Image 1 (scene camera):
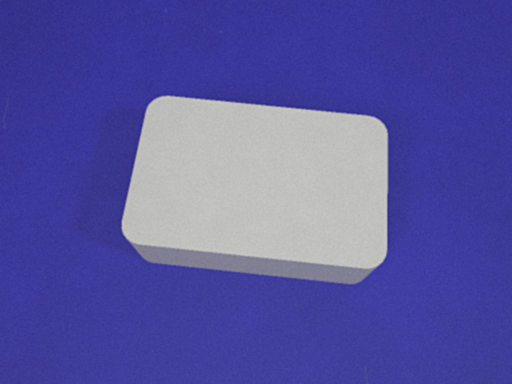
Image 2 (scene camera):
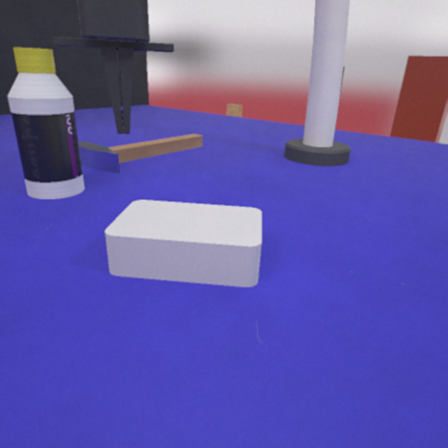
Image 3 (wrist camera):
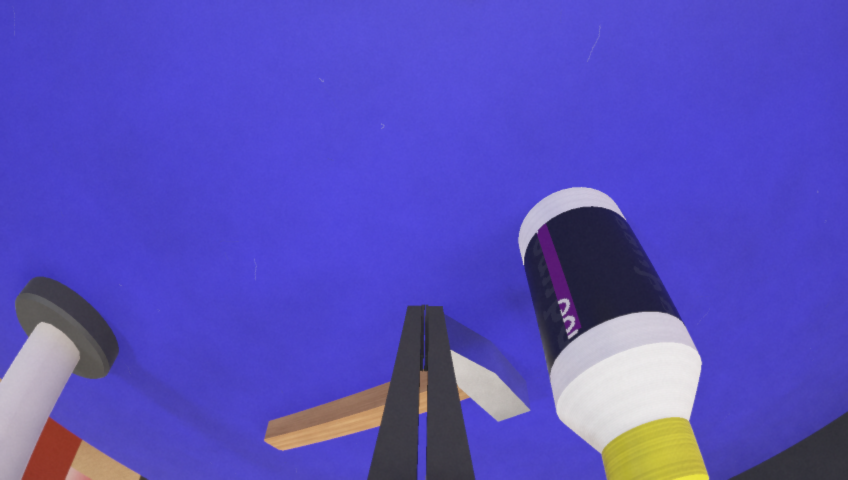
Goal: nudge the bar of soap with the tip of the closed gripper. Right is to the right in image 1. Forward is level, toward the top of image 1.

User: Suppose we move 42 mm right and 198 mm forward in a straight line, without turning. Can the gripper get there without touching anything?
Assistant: Yes.
